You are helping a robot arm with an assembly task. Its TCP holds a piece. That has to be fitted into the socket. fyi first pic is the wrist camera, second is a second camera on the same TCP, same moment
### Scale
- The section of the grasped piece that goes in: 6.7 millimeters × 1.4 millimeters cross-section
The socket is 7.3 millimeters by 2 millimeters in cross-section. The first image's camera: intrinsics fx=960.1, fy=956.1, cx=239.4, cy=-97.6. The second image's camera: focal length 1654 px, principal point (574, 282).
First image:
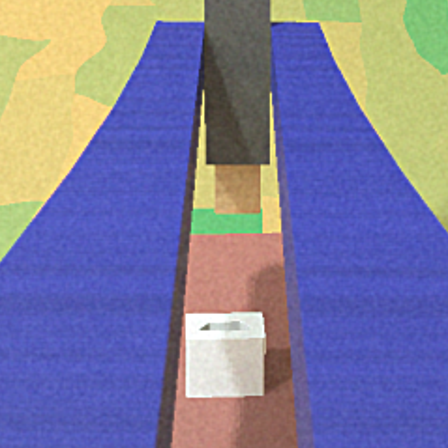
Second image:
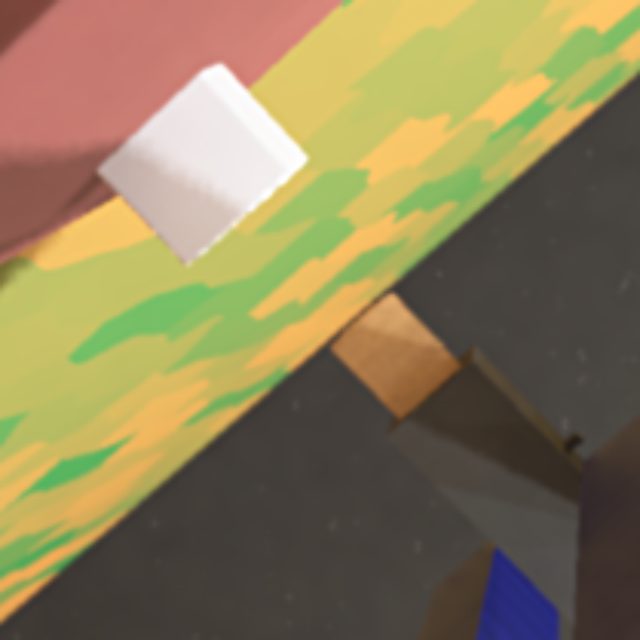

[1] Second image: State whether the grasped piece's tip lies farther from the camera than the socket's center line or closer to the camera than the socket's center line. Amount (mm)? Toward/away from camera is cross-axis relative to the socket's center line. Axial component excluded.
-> Farther, 9.7 mm
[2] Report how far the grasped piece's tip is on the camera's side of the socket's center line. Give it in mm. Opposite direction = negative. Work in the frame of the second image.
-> -9.7
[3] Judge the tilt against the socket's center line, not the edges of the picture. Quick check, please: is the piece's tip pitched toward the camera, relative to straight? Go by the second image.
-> Yes
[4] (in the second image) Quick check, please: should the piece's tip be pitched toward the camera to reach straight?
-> No
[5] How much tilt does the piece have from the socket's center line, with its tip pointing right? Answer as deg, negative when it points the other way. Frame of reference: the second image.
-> -1
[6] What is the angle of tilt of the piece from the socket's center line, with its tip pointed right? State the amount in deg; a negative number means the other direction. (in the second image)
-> -1
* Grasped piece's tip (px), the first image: (237, 212)
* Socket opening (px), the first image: (225, 325)
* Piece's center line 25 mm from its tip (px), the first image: (237, 47)
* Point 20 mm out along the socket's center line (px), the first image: (225, 195)
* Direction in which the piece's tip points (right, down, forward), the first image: [0.00, 0.99, 0.15]
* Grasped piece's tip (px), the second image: (360, 317)
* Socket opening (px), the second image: (247, 212)
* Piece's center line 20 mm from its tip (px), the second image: (529, 491)
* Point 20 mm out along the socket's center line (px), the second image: (433, 412)
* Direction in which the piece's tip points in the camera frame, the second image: [-0.66, -0.72, -0.21]
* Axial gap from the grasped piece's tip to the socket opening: 11.9 mm
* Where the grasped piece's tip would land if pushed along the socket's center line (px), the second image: (257, 206)
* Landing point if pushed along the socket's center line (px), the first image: (236, 283)
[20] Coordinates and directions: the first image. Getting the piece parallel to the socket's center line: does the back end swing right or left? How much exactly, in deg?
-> 0 deg
